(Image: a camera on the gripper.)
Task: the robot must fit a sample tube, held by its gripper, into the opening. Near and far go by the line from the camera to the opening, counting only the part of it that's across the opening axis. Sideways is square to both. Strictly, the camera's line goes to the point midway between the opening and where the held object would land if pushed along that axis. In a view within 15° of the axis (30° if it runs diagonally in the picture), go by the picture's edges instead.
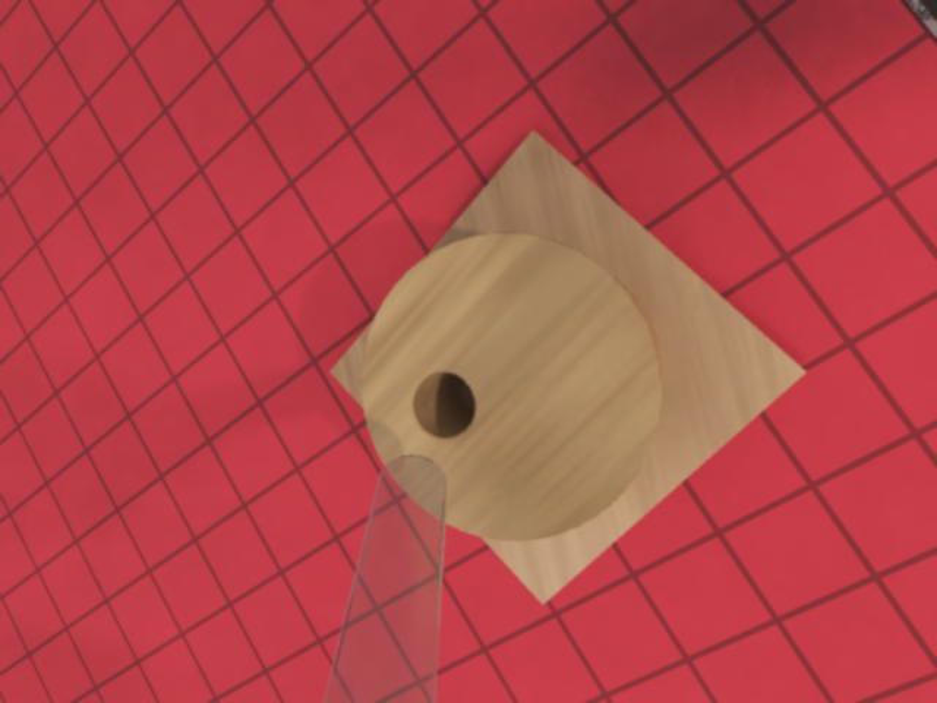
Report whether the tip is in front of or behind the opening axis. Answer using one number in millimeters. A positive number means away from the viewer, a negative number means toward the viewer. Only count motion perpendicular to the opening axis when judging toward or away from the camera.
8.5
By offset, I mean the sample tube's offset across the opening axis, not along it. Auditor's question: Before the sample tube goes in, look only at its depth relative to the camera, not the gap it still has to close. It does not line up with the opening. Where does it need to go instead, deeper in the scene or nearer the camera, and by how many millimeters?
Nearer the camera, 8.5 mm
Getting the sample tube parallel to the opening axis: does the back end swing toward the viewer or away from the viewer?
Away
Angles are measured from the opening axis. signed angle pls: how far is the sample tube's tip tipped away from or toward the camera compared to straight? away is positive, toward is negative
+7°
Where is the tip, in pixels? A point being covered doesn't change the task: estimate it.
(412, 482)
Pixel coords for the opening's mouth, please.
(442, 405)
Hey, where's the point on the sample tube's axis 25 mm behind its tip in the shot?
(403, 543)
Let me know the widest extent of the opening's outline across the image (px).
67 px
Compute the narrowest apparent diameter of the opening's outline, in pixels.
61 px
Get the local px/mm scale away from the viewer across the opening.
3.0
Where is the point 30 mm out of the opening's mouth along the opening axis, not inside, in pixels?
(402, 421)
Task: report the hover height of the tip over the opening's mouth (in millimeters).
23.8 mm
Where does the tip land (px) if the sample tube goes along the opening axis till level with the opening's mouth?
(443, 462)
